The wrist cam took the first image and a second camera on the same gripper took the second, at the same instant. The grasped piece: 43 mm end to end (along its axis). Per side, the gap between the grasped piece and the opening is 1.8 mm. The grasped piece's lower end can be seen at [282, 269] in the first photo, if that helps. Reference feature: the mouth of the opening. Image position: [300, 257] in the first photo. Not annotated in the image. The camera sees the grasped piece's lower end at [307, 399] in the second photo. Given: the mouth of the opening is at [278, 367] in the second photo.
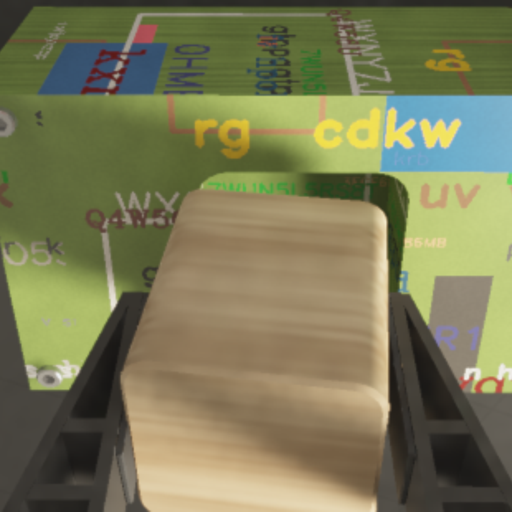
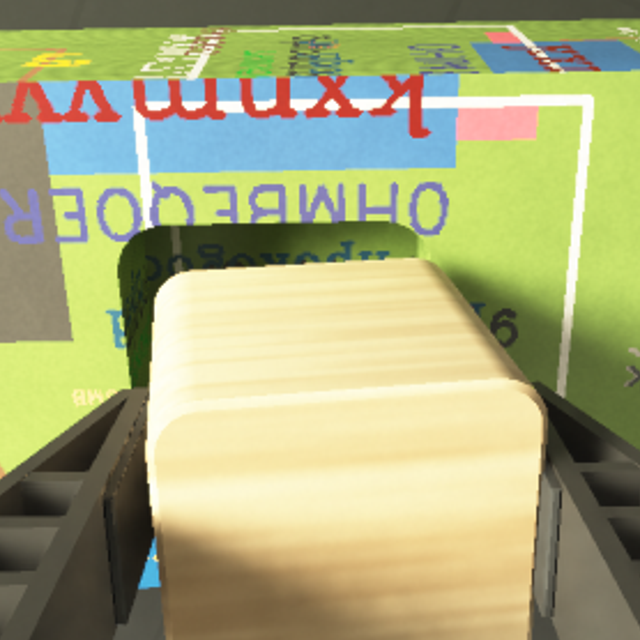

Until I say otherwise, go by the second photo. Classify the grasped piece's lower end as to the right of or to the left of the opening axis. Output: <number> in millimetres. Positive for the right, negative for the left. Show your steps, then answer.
Leading end at [307, 399], opening at [278, 367]
Gap along the axis ≈ 6.2 mm
Pushed straight in, it lands at [307, 380]
Its miss has a component of 29.5 px to the right
Scale that way ≈ 6.9 px/mm
Offset = 29.5 / 6.9 = 4.3 mm
Final answer: 4.3

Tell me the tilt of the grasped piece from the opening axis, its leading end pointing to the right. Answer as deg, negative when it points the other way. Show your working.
Leading end at [307, 399]
30 mm back along its center line: [336, 506]
If it were straight, that would be at [304, 519]
The difference has a component of 31.6 px to the right
At about 8.72 px/mm, that's 31.6 / 8.72 = 3.6 mm
Its tail end leans asin(3.6 / 30) = 7° that way, so its leading end points to the left
Final answer: -7

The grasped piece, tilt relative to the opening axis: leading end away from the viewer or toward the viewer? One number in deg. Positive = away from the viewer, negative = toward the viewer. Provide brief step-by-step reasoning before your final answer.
Leading end at [307, 399]
30 mm back along its center line: [336, 506]
If it were straight, that would be at [304, 519]
The difference has a component of 13.4 px toward the viewer
At about 7.32 px/mm, that's 13.4 / 7.32 = 1.8 mm
Its tail end leans asin(1.8 / 30) = 3° that way, so its leading end points away from the viewer
Final answer: 3

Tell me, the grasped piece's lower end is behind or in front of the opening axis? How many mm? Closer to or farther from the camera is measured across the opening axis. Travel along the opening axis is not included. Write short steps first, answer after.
The second photo: leading end at [307, 399], opening at [278, 367]
The first photo: leading end at [282, 269], opening at [300, 257]
Let g be the gap along the axis, d the offset away from the second photo's camera, and s the offset to the right in the second photo
s ≈ 4.3 mm
In the second photo it looks 4.1 mm out along the axis: 0.43 g + 0.9 d - 0.03 s = 4.1
In the first photo it looks 2.2 mm out along the axis: 0.64 g - 0.76 d - 0.12 s = 2.2
Solving: g = 6.3 mm, d = 1.7 mm
Final answer: behind, 1.7 mm
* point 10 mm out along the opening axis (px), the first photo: [302, 290]
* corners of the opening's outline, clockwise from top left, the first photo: [194, 172], [412, 172], [394, 333], [202, 332]
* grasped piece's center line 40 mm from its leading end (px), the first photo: [254, 444]
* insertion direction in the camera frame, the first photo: [0.01, -0.48, 0.88]
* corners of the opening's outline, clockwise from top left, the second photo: [111, 225], [433, 219], [425, 492], [143, 497]
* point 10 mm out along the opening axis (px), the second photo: [276, 399]
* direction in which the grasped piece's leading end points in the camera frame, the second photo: [-0.13, -0.41, 0.90]
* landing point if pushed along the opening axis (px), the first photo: [281, 250]

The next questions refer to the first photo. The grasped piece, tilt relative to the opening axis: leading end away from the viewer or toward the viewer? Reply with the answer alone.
toward

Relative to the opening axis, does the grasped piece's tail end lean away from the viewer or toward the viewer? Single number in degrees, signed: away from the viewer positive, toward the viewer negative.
3
